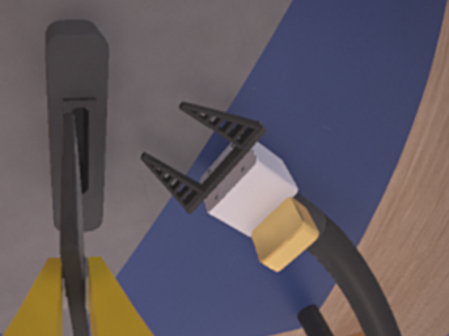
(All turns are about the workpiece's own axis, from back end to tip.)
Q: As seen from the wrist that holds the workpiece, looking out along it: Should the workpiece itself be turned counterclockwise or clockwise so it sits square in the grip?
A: clockwise
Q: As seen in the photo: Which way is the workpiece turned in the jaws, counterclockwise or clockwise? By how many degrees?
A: 4° counterclockwise
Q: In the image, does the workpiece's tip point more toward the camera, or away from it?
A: away
